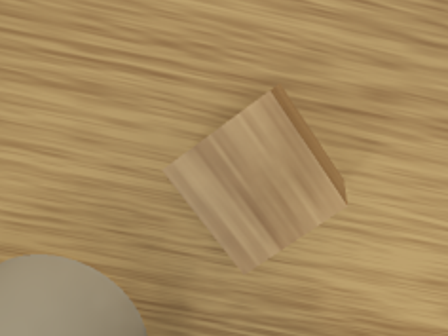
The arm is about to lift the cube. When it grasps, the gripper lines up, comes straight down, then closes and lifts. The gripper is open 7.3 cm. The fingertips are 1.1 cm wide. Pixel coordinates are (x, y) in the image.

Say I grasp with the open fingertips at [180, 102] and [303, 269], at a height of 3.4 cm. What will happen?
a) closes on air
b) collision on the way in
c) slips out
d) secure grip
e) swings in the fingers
d
